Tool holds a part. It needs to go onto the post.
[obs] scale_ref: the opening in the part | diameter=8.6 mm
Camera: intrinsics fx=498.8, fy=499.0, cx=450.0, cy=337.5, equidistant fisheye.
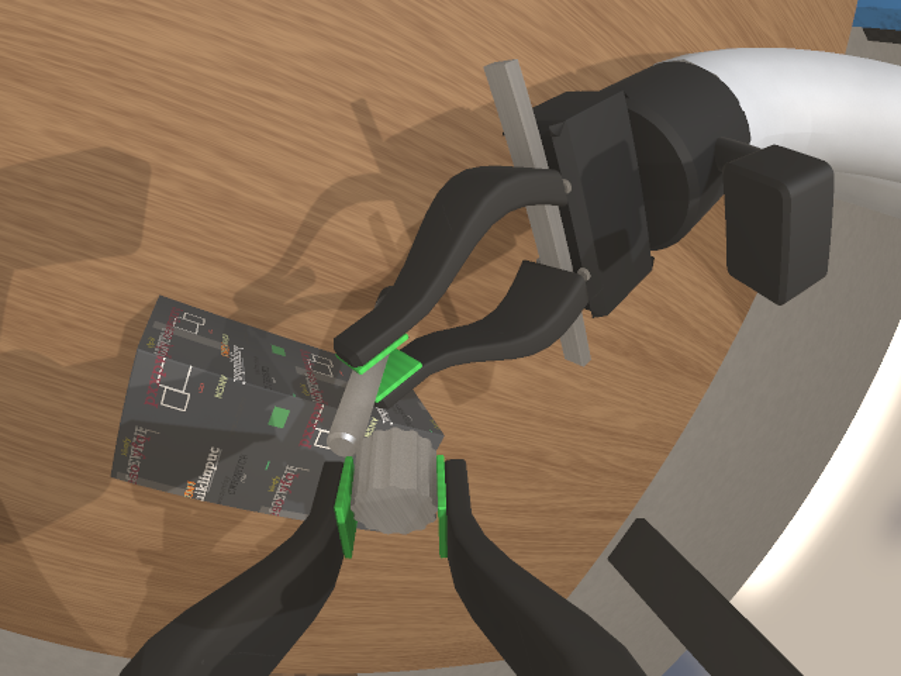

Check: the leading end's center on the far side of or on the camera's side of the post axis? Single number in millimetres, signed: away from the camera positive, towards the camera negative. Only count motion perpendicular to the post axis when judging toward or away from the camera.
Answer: -4.2

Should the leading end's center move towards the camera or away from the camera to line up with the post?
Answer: Away

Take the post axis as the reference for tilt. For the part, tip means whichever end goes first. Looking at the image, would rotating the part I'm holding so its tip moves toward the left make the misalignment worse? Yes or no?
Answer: Yes

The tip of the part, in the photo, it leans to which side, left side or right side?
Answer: left

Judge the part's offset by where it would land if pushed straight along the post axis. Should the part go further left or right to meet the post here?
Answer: left

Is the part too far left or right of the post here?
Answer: right
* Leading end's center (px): [396, 455]
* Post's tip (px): [342, 447]
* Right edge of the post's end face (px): [355, 451]
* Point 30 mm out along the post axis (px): [307, 556]
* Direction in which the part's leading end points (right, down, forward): [-0.04, -0.59, 0.81]
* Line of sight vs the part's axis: 49°
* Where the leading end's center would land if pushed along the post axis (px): [397, 451]
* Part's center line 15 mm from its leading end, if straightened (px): [385, 507]
